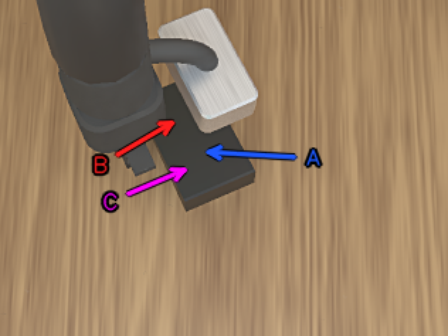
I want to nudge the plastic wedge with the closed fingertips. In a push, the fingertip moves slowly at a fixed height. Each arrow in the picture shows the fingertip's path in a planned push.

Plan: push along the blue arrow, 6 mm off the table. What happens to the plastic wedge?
It slides along with almost no turn.

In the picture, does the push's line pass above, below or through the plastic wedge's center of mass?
Through it

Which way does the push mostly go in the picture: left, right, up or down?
left

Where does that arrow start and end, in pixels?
From [294, 157] to [208, 152]
